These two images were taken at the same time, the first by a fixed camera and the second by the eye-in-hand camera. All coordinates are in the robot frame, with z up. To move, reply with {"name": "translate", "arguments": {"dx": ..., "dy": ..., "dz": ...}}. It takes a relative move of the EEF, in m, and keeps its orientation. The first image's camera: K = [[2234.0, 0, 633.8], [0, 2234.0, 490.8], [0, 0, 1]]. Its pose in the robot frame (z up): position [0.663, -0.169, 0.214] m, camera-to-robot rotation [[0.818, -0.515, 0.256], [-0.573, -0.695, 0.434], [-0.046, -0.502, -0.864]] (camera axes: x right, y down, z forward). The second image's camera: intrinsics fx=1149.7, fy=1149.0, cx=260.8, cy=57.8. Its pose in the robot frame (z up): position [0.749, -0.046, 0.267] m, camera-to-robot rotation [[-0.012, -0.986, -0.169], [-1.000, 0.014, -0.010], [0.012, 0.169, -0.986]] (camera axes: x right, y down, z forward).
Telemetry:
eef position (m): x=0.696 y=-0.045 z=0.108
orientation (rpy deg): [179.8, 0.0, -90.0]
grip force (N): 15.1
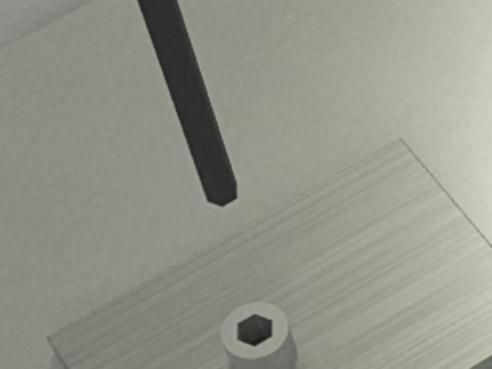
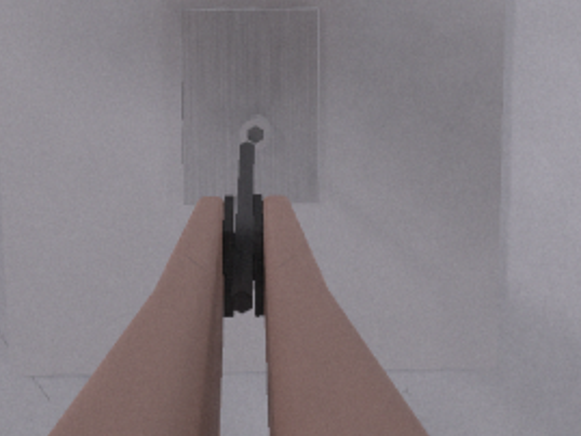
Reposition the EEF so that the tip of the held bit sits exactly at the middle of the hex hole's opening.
{"name": "translate", "arguments": {"dx": -0.002, "dy": -0.002, "dz": -0.018}}
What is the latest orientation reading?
[179.8, 0.0, -90.0]
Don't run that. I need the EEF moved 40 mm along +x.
{"name": "translate", "arguments": {"dx": 0.040, "dy": 0.000, "dz": 0.000}}
